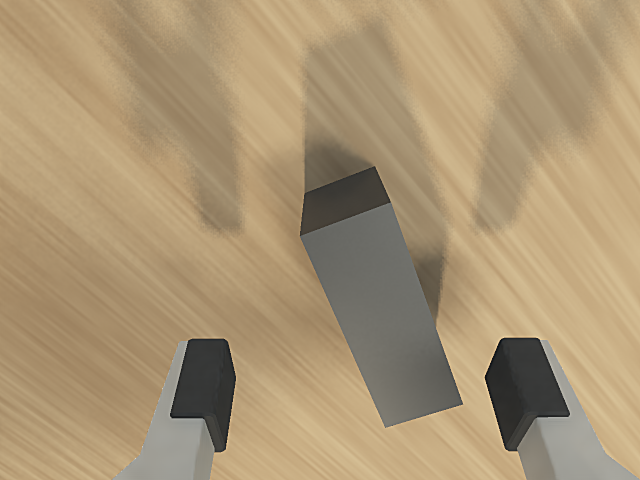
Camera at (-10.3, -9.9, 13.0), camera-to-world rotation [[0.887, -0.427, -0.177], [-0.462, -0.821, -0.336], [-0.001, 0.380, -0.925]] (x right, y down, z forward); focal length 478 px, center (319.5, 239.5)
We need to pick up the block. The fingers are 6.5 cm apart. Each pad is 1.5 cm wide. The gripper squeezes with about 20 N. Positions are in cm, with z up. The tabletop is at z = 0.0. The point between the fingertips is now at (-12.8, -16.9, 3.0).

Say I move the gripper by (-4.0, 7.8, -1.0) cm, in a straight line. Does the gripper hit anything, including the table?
Yes.
